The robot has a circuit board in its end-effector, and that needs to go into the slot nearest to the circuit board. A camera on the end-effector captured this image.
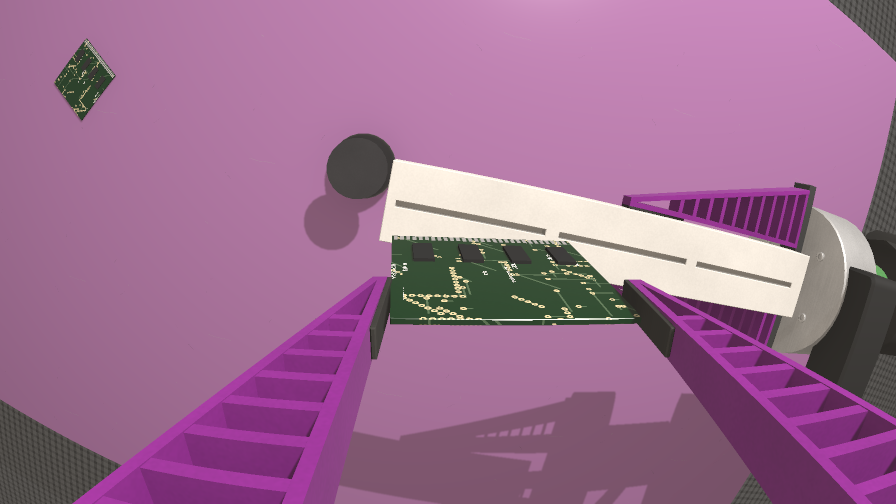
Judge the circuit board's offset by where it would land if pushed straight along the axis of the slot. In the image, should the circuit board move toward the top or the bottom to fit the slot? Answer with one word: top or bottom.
top
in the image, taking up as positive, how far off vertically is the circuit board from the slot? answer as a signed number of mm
-3 mm
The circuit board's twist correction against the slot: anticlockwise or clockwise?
The twist correction is clockwise.
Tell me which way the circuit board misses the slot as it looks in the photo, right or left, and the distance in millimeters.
Right, 1 millimeter
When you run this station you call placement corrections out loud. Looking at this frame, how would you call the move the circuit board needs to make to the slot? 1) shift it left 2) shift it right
1
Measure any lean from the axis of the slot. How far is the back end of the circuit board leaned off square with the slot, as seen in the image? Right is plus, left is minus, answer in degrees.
4°
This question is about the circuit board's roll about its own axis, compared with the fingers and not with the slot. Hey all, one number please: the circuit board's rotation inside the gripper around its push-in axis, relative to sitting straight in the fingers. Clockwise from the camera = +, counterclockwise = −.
3°
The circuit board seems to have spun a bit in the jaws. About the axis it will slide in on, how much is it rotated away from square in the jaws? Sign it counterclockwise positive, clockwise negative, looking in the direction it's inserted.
-3°
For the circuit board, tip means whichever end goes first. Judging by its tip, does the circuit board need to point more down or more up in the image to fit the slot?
down
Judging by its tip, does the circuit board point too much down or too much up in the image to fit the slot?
up
